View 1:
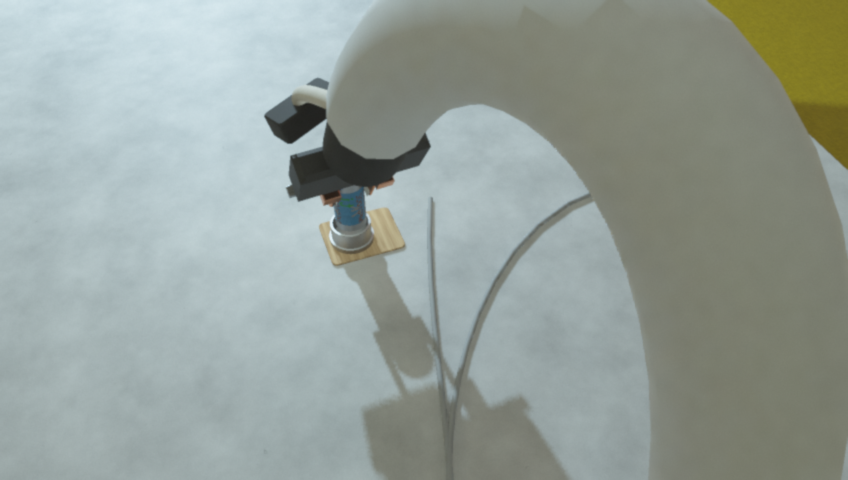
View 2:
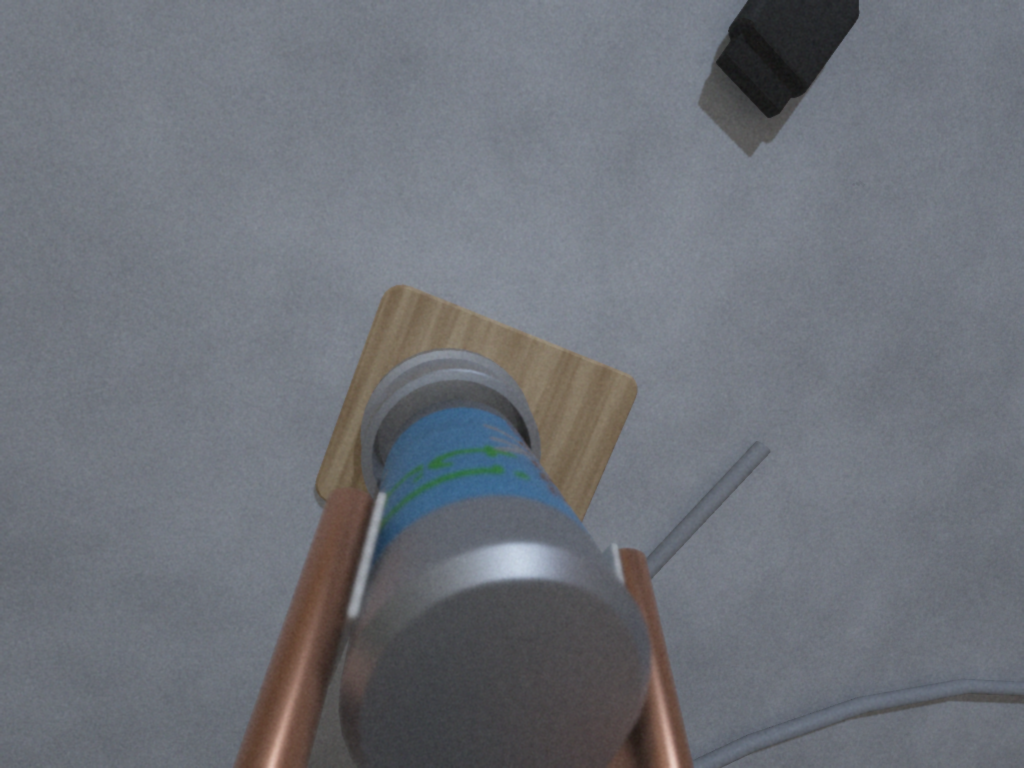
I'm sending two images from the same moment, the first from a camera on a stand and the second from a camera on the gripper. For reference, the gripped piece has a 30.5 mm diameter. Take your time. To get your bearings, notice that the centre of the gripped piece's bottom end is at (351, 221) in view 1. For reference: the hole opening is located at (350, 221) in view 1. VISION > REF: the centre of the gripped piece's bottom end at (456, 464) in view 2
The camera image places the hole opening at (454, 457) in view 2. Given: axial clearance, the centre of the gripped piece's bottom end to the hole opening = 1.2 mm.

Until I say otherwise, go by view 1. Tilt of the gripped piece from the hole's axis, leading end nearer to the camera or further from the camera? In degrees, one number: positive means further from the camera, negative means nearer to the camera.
0
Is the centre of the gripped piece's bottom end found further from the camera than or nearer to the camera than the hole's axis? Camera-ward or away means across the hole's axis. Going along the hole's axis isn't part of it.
Nearer
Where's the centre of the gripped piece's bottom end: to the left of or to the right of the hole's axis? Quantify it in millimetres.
Right, 1.0 mm
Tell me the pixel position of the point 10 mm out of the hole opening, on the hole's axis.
(349, 214)
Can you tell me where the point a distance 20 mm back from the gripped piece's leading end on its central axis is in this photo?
(349, 206)
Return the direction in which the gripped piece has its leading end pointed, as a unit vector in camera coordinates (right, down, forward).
[0.00, 0.68, 0.73]
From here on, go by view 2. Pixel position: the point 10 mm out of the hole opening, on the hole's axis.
(457, 474)
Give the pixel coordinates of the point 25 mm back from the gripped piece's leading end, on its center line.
(467, 514)
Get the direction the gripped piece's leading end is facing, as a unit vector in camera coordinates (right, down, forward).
[-0.19, -0.19, 0.96]
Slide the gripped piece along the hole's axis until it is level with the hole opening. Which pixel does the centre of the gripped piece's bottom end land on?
(456, 462)
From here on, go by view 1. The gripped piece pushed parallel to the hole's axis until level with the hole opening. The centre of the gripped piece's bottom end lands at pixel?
(351, 222)
